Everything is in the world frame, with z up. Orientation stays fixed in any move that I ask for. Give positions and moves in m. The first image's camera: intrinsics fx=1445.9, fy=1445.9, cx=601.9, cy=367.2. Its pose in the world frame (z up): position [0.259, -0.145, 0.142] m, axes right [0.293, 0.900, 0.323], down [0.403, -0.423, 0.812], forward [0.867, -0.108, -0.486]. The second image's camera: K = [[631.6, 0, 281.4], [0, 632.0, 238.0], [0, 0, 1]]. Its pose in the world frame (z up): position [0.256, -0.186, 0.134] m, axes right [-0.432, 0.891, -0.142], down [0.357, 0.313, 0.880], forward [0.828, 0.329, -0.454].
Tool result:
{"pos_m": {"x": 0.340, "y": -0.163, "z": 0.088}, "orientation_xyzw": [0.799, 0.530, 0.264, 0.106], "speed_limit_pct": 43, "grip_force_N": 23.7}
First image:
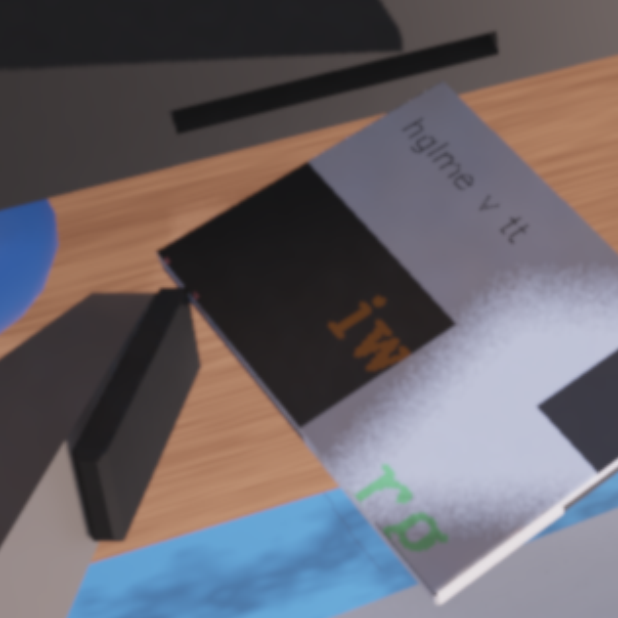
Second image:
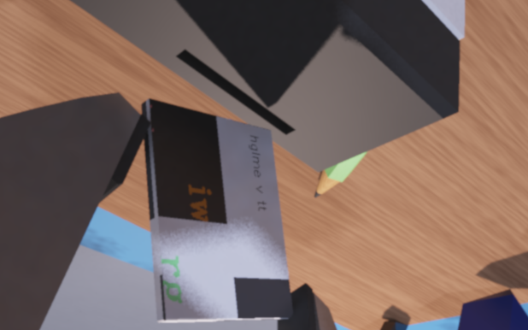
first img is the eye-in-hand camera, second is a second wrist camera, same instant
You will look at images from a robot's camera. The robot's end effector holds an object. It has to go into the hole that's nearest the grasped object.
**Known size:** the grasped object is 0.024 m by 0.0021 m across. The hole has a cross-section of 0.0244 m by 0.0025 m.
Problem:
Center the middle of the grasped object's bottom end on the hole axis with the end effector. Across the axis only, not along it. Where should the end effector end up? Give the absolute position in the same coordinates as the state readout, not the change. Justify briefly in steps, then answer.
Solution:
Now at {"x": 0.340, "y": -0.163, "z": 0.088}
Move by {"x": 0.001, "y": 0.004, "z": 0.000}
x: 0.340 + 0.001 = 0.341
y: -0.163 + 0.004 = -0.159
z: 0.088 + 0.000 = 0.088
Answer: {"x": 0.341, "y": -0.159, "z": 0.088}

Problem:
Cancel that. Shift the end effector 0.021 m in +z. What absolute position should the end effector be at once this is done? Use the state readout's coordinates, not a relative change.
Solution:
{"x": 0.340, "y": -0.163, "z": 0.109}

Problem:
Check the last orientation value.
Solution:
[0.799, 0.530, 0.264, 0.106]
